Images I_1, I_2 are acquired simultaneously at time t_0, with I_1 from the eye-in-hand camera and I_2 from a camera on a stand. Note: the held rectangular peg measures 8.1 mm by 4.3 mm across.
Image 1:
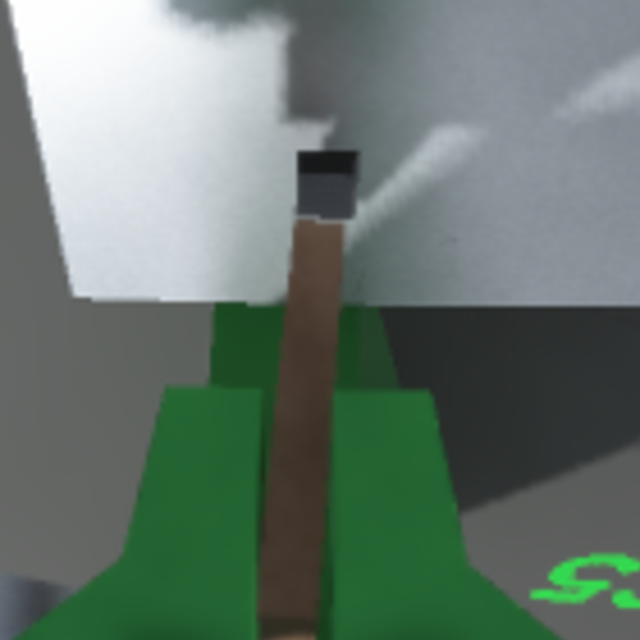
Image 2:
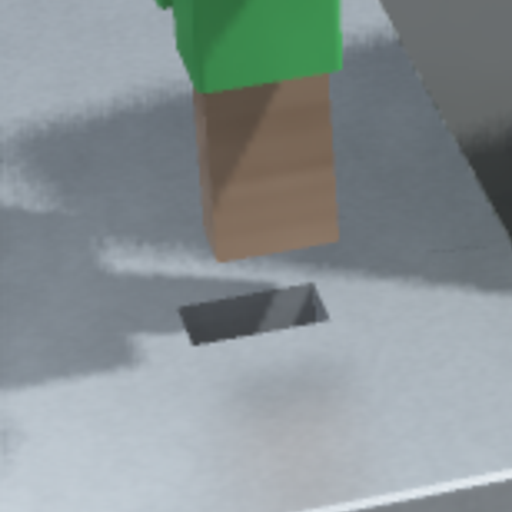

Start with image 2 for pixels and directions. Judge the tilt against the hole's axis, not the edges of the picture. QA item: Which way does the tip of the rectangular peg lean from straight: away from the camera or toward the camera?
The tip leans 4° away from the camera.

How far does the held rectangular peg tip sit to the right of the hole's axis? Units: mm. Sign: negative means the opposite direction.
1.6

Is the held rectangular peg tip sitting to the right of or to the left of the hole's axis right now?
Right
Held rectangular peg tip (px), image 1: [318, 250]
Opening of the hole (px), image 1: [326, 185]
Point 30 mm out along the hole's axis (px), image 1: [326, 495]
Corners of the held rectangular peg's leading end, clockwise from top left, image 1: [294, 219], [345, 222], [341, 279], [293, 276]
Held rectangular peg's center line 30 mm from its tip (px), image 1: [291, 576]
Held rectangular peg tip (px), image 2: [271, 235]
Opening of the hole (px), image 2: [253, 313]
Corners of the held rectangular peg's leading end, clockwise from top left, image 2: [203, 230], [324, 208], [339, 241], [217, 263]
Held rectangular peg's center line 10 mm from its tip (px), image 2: [262, 107]
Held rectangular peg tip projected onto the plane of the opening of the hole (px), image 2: [277, 314]
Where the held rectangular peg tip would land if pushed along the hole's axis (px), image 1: [319, 196]
